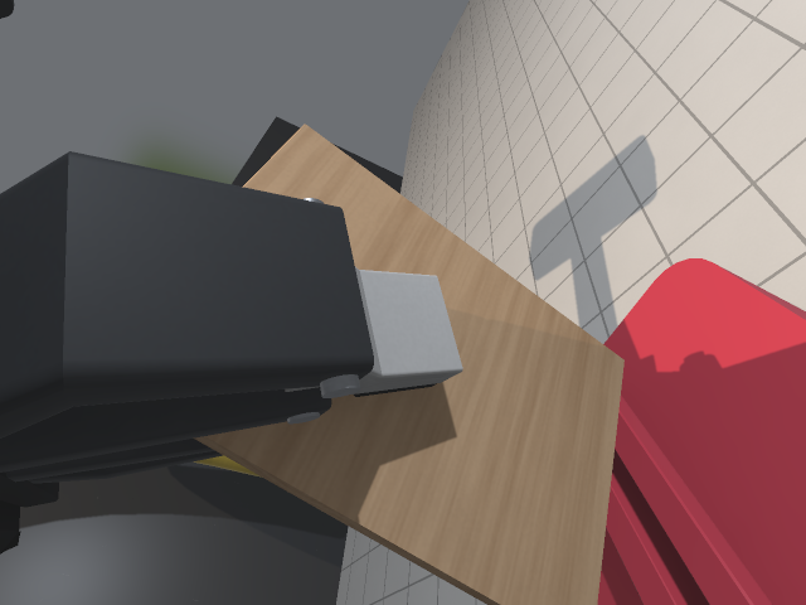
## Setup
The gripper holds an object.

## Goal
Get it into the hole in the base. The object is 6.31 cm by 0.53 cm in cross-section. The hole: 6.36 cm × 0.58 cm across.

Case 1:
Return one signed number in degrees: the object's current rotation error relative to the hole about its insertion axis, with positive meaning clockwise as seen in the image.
31.5

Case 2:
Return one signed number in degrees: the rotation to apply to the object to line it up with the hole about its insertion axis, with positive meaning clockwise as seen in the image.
-31.5

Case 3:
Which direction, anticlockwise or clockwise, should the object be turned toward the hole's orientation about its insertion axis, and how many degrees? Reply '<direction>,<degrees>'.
anticlockwise,31.5

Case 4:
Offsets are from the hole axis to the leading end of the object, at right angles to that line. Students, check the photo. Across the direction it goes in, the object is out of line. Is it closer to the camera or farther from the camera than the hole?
Closer

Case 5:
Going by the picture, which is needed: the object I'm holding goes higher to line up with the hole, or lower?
lower

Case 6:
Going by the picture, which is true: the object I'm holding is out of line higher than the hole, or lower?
higher

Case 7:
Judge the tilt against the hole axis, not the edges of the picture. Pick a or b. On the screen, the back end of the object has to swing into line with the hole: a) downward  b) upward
a

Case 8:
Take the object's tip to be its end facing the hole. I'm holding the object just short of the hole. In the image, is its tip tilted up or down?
Down
